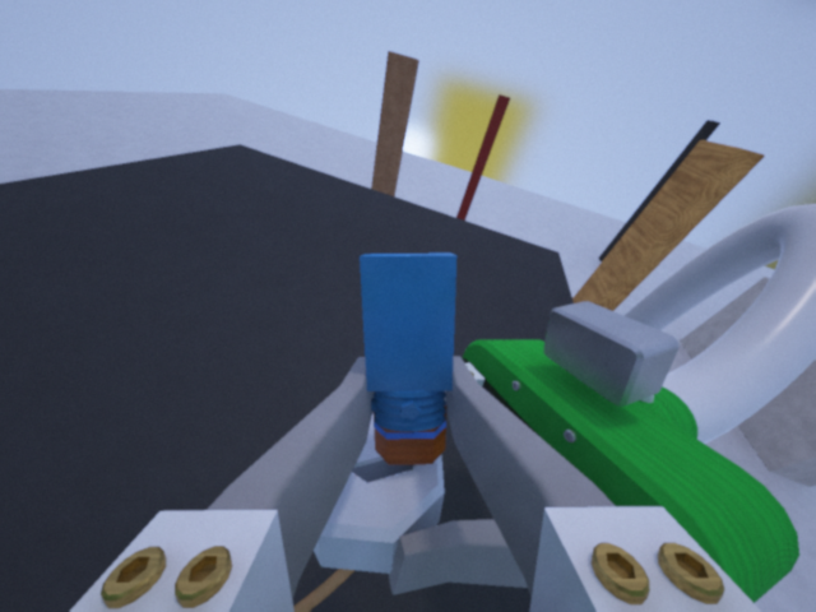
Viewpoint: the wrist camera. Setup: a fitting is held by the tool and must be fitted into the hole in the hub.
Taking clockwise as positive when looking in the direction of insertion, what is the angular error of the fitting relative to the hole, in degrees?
20°
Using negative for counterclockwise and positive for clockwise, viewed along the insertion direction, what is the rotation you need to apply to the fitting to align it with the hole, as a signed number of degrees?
-20°
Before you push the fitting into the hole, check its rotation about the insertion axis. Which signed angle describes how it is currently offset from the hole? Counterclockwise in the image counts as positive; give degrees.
-20°
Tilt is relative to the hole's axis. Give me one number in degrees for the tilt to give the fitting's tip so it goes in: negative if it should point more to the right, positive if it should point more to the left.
+4°
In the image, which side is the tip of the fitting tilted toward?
Right
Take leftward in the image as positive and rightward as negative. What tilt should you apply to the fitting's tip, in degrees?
4°
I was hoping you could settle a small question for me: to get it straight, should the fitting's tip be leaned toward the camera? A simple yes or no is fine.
No
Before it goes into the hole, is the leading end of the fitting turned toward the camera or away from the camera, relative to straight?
toward
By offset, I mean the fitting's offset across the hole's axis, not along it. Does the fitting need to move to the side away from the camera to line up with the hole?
No
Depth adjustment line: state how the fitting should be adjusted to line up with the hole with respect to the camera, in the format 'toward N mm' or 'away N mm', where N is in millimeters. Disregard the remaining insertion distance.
toward 1.1 mm
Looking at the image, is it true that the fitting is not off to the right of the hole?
No
